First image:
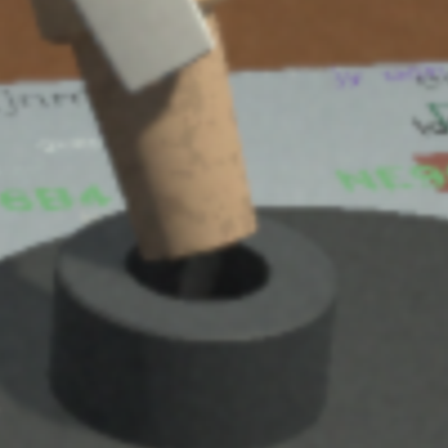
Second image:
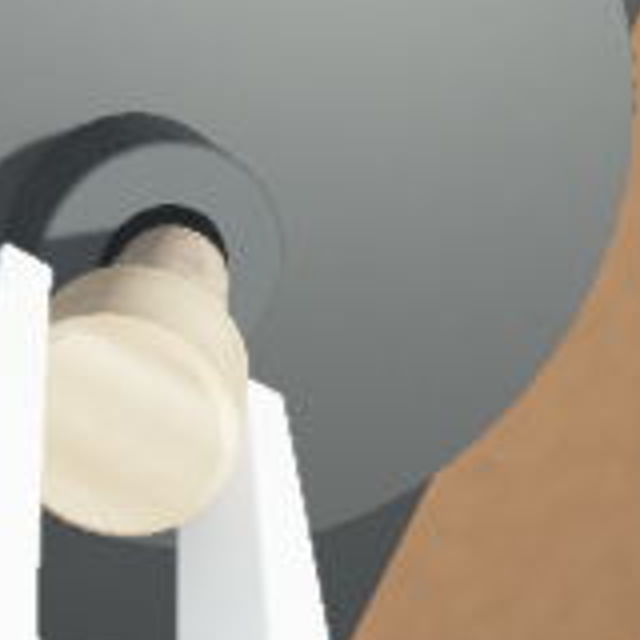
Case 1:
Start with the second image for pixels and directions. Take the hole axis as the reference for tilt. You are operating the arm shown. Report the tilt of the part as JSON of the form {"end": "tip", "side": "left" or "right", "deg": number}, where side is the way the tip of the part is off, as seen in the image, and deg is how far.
{"end": "tip", "side": "right", "deg": 27}
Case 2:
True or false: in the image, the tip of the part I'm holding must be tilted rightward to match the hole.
False
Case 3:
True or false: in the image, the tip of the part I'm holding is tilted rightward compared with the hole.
True
